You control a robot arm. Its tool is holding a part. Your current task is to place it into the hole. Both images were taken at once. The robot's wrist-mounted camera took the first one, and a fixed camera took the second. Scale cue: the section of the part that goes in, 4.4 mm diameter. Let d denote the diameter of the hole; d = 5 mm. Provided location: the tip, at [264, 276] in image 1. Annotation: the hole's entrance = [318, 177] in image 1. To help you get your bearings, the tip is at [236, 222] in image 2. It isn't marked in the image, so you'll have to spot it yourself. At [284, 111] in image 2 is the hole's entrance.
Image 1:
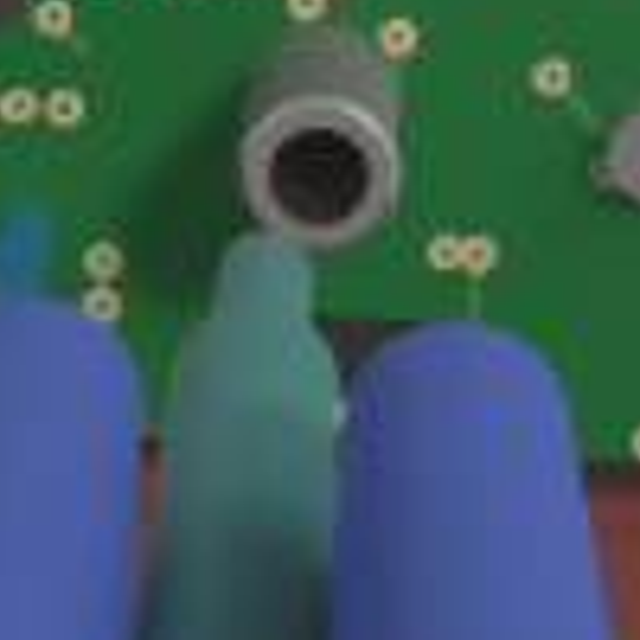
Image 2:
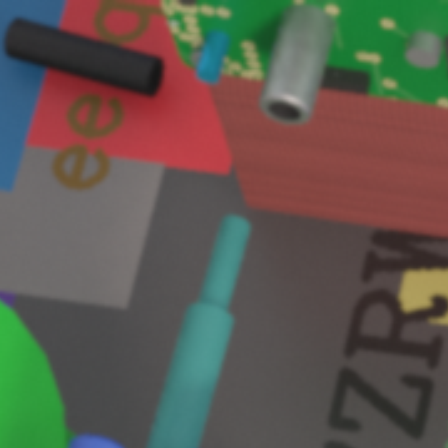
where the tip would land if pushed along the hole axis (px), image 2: [268, 107]
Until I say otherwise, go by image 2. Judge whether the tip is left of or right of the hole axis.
left
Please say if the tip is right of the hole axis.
no
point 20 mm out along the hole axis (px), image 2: [253, 226]
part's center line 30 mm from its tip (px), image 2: [185, 403]
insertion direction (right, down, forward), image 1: [0.04, -0.20, 0.98]
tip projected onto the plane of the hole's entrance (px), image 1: [271, 162]
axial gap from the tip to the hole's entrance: 20 mm
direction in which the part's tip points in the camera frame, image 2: [0.20, -0.92, 0.35]
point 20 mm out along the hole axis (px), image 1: [316, 292]
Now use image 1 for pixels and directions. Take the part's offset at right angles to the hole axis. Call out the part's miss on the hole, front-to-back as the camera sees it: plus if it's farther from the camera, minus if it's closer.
-1 mm
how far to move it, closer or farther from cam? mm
farther, 1 mm
